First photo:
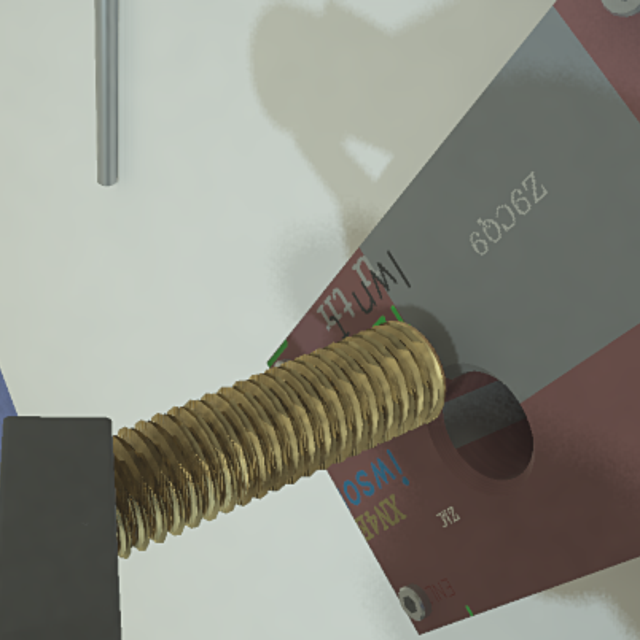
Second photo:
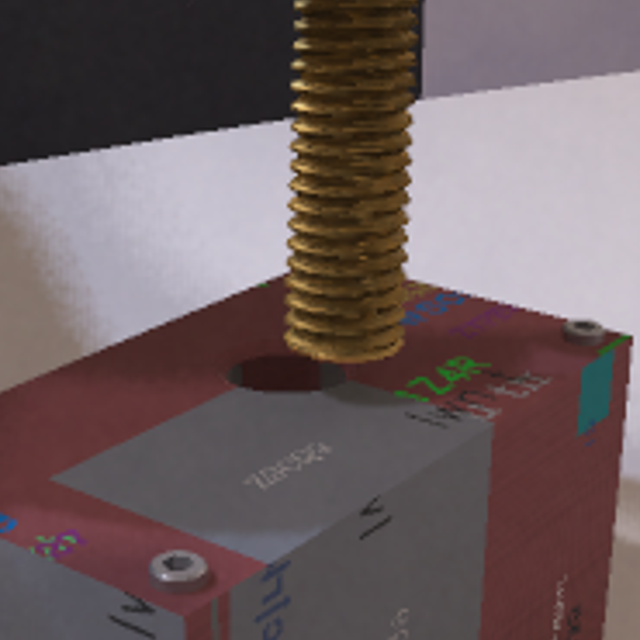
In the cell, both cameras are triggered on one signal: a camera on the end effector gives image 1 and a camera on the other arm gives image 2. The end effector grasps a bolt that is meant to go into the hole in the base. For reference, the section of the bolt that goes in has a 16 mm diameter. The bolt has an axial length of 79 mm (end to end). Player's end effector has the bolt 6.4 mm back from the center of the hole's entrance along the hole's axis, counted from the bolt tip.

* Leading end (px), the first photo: (408, 371)
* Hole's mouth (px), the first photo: (476, 430)
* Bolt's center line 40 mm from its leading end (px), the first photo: (164, 475)
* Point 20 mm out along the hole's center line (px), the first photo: (364, 479)
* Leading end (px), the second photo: (344, 344)
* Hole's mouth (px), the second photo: (286, 364)
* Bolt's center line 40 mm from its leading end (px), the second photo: (354, 42)
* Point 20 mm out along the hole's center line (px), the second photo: (287, 225)
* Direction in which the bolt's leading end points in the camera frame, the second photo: [-0.04, 0.93, 0.36]
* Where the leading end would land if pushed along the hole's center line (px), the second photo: (343, 389)
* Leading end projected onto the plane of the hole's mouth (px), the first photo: (443, 357)
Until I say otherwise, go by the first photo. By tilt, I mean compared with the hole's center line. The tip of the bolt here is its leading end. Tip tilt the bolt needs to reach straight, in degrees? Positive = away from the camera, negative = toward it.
+2°
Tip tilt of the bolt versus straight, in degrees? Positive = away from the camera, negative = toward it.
-2°
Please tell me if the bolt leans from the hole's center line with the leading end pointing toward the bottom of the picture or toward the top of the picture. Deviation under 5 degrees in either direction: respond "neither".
neither
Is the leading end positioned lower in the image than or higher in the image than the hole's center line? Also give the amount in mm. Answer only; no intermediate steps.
Higher, 11.4 mm
